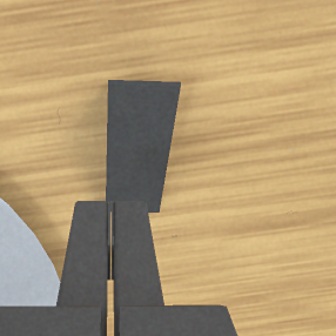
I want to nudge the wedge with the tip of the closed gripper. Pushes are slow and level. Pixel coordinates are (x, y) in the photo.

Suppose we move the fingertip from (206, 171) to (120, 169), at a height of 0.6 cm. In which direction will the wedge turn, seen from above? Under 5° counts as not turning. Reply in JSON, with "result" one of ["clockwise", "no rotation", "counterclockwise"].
{"result": "clockwise"}
